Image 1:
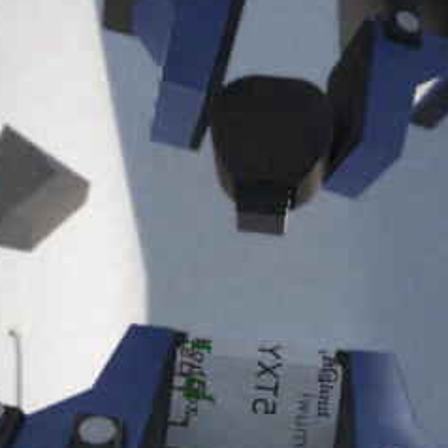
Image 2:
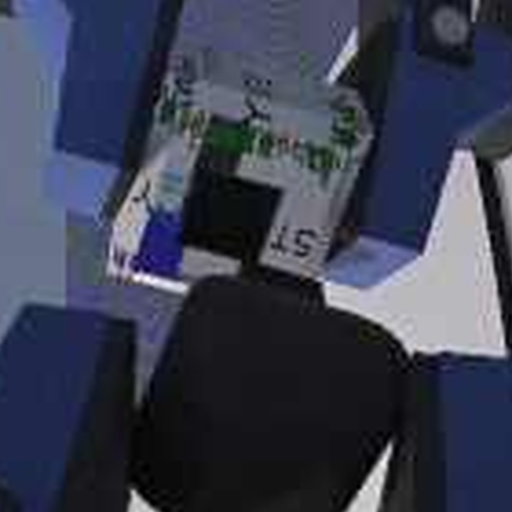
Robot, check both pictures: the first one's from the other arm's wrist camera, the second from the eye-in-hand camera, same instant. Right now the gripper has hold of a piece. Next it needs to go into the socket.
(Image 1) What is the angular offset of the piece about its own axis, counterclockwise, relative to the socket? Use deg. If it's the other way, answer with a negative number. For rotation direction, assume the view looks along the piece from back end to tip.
-2
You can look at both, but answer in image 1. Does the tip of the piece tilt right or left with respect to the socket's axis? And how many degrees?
Left, 1°
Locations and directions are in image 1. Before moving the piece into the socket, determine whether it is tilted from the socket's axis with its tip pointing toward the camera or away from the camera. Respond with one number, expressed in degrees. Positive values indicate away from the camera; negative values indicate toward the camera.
-10
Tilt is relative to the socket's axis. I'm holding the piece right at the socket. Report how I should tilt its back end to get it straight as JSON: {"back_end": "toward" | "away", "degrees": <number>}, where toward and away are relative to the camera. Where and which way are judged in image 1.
{"back_end": "toward", "degrees": 10}
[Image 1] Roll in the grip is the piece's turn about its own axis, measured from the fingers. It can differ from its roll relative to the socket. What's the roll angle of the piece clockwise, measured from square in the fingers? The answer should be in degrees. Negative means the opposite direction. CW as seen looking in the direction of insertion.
16
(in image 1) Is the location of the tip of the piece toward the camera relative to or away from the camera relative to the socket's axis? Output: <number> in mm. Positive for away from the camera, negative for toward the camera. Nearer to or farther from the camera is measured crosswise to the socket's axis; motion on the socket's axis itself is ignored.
-1.1
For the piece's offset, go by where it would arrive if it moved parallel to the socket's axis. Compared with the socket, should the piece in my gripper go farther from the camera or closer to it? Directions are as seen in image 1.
It should go farther from the camera.
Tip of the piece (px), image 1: (260, 224)
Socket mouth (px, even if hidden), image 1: (265, 347)
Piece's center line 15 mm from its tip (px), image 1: (271, 144)
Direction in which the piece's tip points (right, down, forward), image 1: [-0.13, 0.94, -0.32]
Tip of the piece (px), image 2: (268, 300)
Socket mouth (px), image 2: (229, 216)
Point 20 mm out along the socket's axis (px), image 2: (234, 304)
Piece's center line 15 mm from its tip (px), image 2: (265, 408)
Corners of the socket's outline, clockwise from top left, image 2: (202, 168), (282, 191), (256, 263), (178, 241)
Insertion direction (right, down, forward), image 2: [0.01, -0.42, 0.91]
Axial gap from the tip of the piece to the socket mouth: 19.5 mm
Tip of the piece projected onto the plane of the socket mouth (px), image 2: (259, 215)
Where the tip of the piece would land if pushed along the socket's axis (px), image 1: (246, 344)
